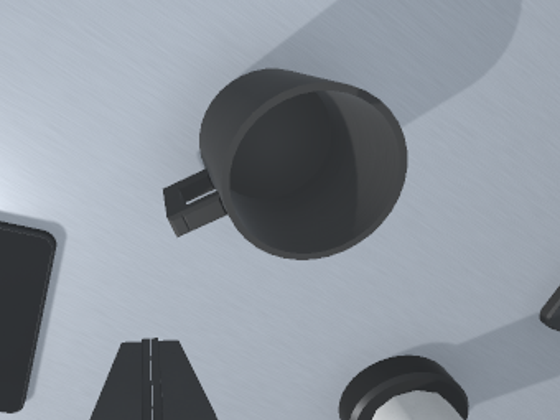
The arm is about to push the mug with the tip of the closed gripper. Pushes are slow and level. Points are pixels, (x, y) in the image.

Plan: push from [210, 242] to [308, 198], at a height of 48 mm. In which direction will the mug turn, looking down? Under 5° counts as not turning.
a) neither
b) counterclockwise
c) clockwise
b
